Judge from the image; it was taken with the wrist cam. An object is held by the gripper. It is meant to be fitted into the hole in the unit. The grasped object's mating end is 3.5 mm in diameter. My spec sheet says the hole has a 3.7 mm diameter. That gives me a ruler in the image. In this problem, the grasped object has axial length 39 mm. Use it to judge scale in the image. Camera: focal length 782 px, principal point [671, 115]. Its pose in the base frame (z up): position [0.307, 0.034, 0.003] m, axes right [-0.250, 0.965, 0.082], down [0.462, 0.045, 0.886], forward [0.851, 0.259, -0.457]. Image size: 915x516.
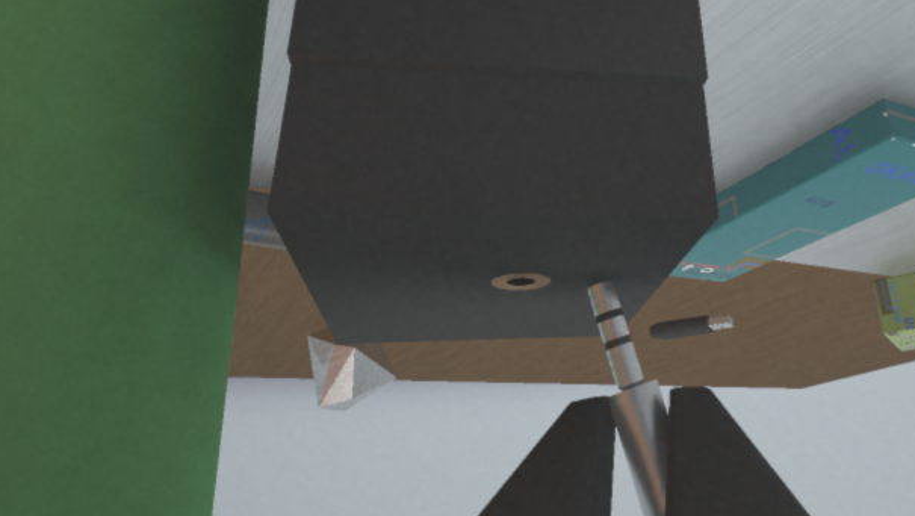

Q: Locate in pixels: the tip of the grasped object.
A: [598, 281]
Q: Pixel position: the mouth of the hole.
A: [521, 281]
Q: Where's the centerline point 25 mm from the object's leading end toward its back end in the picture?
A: [660, 478]
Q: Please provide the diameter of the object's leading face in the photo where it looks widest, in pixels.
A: 19 px
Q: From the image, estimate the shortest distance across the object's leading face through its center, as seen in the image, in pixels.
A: 3 px
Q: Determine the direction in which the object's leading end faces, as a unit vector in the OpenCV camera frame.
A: [-0.33, -0.89, 0.30]
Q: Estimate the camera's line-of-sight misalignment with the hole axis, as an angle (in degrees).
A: 74.1 deg
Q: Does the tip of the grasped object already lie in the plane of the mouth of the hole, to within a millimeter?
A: Yes
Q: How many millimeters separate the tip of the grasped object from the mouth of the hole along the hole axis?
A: 0.5 mm
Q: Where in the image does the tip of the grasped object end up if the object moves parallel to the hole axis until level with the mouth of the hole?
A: [598, 277]
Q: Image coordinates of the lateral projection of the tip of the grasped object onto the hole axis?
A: [521, 285]
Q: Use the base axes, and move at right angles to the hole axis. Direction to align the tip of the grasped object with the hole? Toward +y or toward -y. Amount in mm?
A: -y, 9.9 mm
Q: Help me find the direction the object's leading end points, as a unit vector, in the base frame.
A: [-0.07, -0.28, -0.96]
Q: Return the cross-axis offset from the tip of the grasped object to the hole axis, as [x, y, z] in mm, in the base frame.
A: [1.6, -9.9, 0.0]
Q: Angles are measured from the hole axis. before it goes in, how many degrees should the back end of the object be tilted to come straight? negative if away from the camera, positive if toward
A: +6.6°
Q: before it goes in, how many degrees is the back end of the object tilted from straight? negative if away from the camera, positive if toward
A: -6.6°
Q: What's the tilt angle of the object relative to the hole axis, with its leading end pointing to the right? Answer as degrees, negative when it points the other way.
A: -15.5
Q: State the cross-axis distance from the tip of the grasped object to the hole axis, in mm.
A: 10.0 mm
